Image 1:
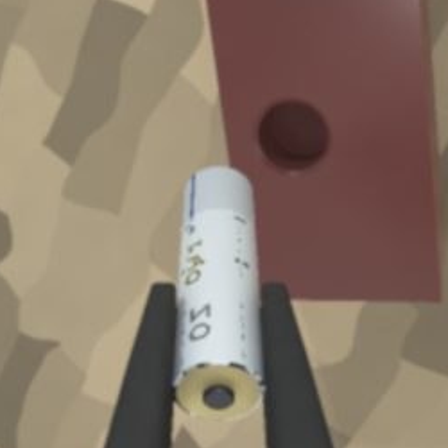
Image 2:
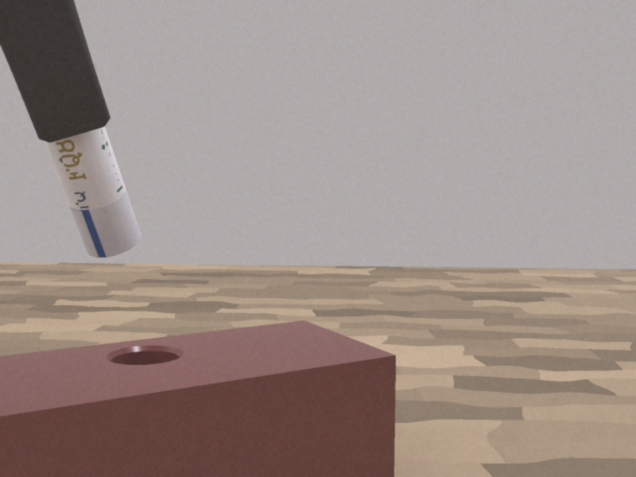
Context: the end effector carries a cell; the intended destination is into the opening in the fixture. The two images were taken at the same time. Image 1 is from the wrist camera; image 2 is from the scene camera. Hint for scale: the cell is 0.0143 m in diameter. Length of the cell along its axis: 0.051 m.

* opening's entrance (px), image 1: (291, 137)
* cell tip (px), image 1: (218, 193)
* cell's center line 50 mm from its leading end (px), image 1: (218, 393)
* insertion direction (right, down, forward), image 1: [0.31, -0.26, 0.91]
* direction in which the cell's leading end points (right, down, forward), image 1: [0.00, -0.56, 0.83]
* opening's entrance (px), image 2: (145, 354)
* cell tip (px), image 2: (114, 243)
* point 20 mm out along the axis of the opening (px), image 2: (143, 276)
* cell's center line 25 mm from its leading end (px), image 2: (82, 156)
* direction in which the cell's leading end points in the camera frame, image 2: [0.18, 0.86, 0.48]
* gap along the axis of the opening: 28 mm
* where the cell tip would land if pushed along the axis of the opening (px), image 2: (117, 348)
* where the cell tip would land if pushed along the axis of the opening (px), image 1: (253, 157)
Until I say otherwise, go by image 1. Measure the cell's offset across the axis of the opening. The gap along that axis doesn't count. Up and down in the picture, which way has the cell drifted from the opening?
Down
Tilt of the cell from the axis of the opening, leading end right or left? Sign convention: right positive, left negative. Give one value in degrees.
-17
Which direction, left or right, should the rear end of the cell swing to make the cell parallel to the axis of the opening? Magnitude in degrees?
left, 17°
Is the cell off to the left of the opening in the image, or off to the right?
It's off to the left.
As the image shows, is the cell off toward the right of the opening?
No
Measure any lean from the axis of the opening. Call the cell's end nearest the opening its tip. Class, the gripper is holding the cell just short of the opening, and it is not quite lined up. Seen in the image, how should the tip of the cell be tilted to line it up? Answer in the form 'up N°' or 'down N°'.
down 18°
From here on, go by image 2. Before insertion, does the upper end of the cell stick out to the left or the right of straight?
left
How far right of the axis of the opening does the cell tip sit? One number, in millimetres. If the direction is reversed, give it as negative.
-7
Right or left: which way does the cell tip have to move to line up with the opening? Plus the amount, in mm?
right, 7 mm
